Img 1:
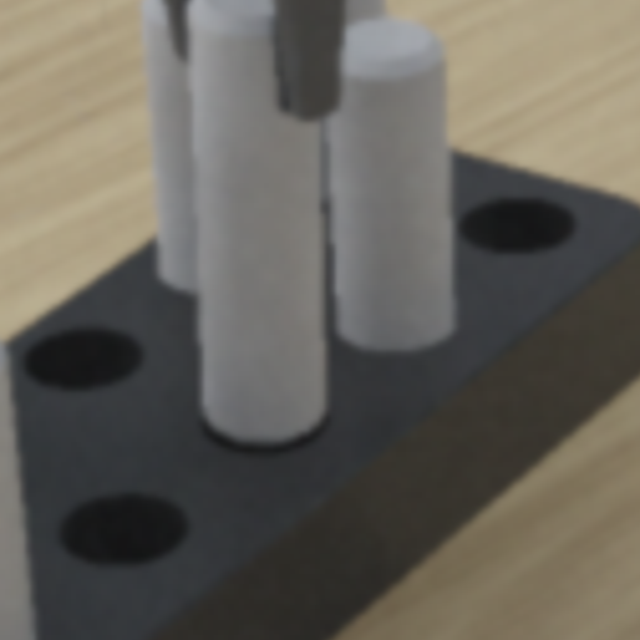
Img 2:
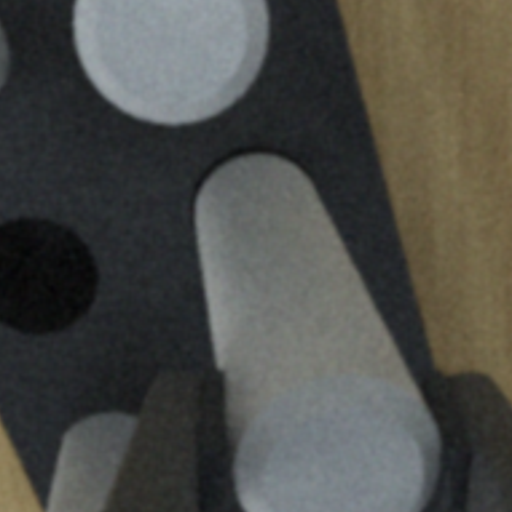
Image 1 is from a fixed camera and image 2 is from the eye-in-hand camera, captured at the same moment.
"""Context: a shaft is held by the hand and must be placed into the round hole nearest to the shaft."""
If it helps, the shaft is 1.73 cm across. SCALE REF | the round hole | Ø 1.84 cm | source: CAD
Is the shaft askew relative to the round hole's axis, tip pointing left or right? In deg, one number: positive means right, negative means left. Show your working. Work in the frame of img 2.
Tip at [255, 209]
50 mm back along its center line: [308, 372]
If it were straight, that would be at [282, 371]
The difference has a component of 25.4 px right
At about 10.29 px/mm, that's 25.4 / 10.29 = 2.5 mm
Its rear end leans asin(2.5 / 50) = 3° that way, so its tip points left
So: -3
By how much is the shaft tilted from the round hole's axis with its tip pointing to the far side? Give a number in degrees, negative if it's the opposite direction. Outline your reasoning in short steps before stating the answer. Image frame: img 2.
Tip at [255, 209]
50 mm back along its center line: [308, 372]
If it were straight, that would be at [282, 371]
The difference has a component of 5.4 px to the far side
At about 9.08 px/mm, that's 5.4 / 9.08 = 0.6 mm
Its rear end leans asin(0.6 / 50) = 1° that way, so its tip points to the near side
So: -1
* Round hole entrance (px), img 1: [265, 420]
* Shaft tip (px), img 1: [264, 417]
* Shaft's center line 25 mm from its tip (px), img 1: [260, 270]
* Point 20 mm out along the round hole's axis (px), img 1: [257, 300]
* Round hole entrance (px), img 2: [255, 208]
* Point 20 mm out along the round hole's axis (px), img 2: [263, 259]
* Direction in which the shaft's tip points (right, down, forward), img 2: [-0.09, -0.41, 0.91]
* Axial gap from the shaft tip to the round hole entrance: 0.5 mm
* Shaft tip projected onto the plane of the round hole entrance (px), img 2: [255, 208]
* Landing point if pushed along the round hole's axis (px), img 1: [265, 420]
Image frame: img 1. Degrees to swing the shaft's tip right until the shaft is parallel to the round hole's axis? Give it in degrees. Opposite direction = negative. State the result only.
1
